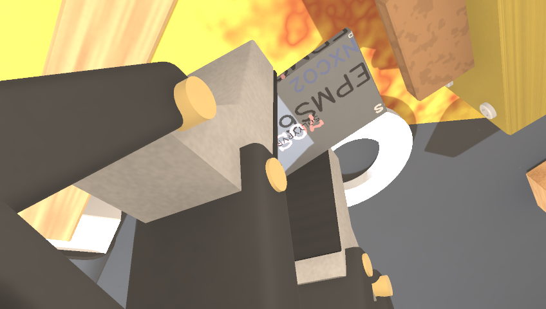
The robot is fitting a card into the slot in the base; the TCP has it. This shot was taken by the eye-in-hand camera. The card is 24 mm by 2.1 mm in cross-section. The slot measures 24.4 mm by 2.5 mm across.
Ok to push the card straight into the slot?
Yes. It's lined up and straight, so slide it straight in.

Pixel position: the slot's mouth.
[397, 53]

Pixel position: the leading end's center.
[369, 73]

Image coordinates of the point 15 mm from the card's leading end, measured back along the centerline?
[310, 112]

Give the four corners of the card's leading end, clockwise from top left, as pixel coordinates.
[347, 26], [352, 30], [387, 111], [383, 106]

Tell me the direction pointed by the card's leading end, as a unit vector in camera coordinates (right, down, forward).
[0.82, -0.54, -0.18]

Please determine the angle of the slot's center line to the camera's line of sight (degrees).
75

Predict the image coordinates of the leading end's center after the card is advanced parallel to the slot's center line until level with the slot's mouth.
[397, 53]
